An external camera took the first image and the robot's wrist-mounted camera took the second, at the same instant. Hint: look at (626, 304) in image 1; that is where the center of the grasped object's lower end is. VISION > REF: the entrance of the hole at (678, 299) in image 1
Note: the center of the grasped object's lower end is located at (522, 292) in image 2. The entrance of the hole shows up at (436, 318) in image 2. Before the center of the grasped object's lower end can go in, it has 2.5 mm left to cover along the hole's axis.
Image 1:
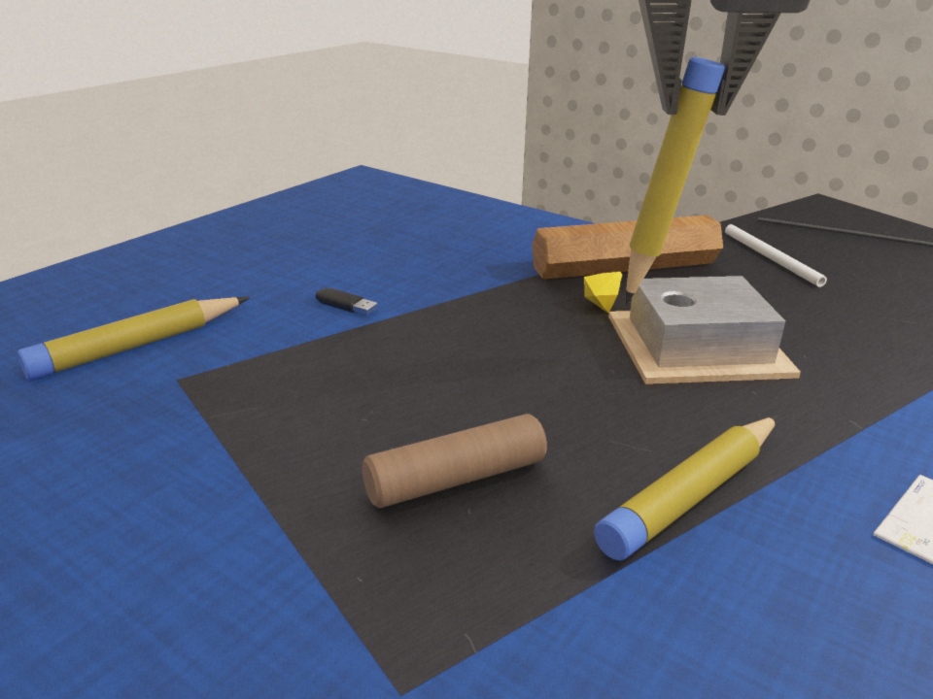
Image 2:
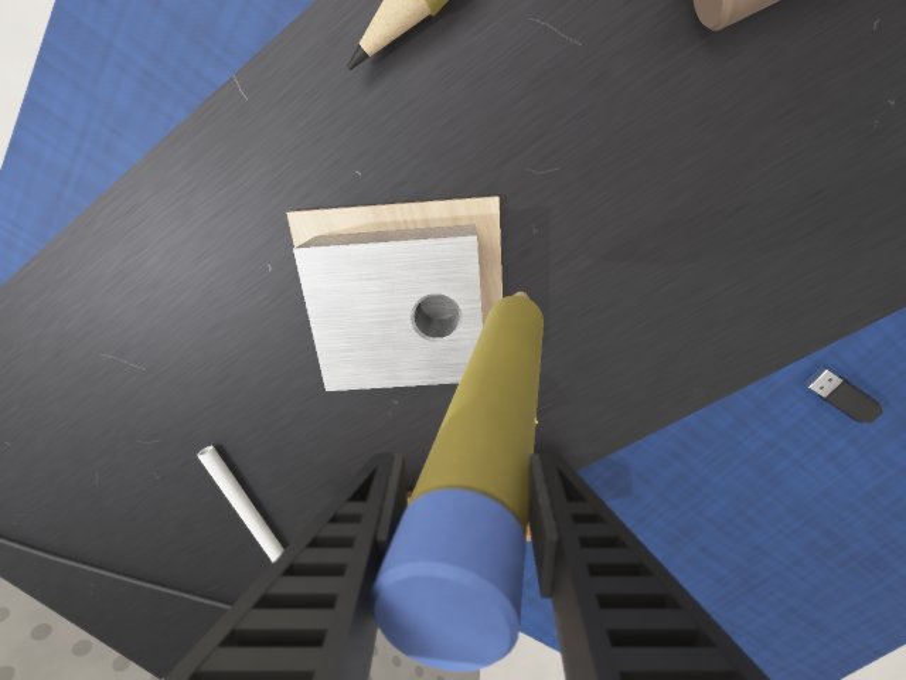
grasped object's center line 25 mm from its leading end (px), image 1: (639, 266)
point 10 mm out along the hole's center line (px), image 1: (681, 284)
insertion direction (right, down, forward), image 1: [-0.01, 0.87, 0.49]
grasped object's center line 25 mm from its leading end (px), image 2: (517, 312)
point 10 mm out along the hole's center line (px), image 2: (435, 327)
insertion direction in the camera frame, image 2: [0.00, -0.41, 0.91]
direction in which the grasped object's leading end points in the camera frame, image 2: [0.18, -0.40, 0.90]
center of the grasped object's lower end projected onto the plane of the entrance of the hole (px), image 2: (522, 290)
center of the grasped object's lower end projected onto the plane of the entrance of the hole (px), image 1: (625, 307)
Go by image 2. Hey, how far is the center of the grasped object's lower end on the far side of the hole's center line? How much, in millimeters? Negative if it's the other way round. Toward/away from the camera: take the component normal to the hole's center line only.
-9.3
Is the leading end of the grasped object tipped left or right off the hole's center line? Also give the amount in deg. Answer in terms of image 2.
10° right
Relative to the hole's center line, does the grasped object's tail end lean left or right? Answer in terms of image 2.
left
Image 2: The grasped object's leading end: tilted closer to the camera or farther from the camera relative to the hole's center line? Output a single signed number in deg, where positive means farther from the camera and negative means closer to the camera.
1
